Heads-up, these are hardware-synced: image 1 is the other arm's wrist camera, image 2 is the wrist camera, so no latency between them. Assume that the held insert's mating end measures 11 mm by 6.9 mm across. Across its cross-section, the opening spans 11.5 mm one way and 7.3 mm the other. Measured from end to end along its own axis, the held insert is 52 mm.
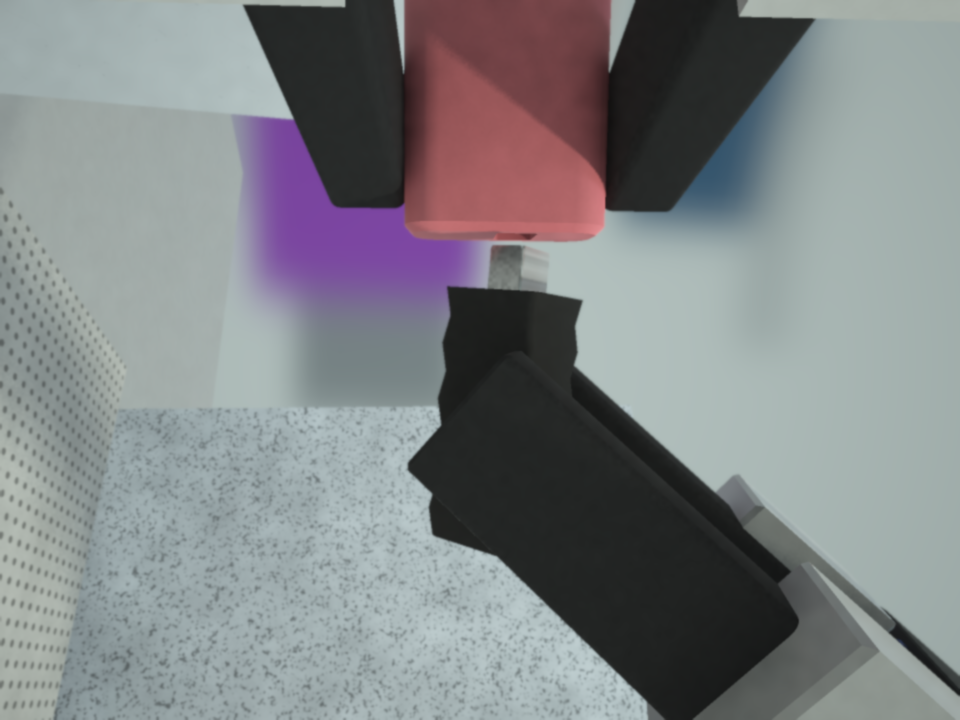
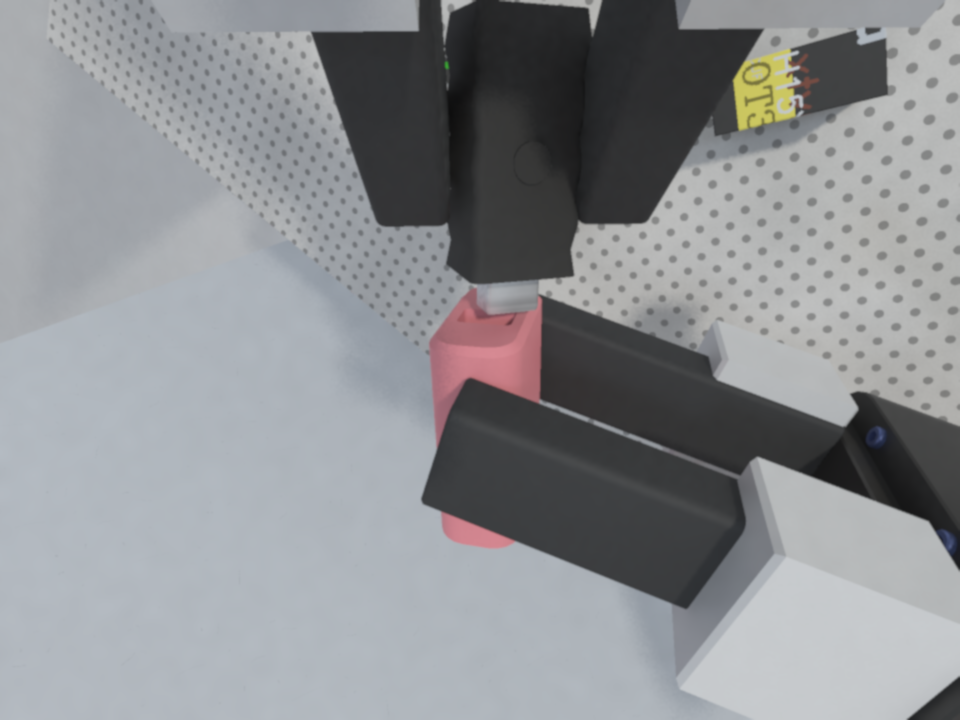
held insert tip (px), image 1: [521, 249]
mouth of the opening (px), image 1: [514, 236]
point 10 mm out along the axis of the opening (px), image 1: [513, 290]
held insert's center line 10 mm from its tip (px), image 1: [516, 304]
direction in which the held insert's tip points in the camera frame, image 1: [0.09, -0.99, -0.07]
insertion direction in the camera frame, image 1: [0.01, -1.00, -0.10]
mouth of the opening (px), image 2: [487, 316]
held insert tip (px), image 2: [506, 307]
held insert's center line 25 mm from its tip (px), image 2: [511, 179]
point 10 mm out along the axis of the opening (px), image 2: [486, 270]
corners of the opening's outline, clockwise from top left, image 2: [465, 308], [517, 312], [510, 325], [455, 321]
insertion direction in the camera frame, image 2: [0.03, 0.89, 0.45]
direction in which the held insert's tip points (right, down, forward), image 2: [-0.02, 0.92, 0.39]
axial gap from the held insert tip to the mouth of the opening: 2.7 mm
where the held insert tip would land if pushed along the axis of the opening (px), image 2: [506, 319]
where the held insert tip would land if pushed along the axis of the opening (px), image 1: [521, 234]
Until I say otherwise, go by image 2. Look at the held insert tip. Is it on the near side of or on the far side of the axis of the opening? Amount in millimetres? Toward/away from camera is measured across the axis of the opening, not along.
1.8 mm to the near side
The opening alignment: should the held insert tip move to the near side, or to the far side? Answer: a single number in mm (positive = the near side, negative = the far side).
-1.8
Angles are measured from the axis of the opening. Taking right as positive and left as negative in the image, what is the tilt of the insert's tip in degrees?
-2°
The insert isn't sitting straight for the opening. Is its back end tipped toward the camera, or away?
Away
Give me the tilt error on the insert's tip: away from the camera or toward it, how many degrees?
Toward the camera, 4°
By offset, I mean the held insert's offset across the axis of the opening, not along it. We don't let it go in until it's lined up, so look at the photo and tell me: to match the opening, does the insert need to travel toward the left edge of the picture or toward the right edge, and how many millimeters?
Toward the left edge, 4.1 mm
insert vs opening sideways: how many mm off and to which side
4.1 mm, right
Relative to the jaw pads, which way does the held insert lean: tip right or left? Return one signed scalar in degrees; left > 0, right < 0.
1
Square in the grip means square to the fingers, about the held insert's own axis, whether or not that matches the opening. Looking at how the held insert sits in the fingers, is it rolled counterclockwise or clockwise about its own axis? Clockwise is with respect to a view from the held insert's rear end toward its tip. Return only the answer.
counterclockwise
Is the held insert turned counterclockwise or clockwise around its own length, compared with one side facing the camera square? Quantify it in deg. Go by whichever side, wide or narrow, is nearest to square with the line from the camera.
23° counterclockwise
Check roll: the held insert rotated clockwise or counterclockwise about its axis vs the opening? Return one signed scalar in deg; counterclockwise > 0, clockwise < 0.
34
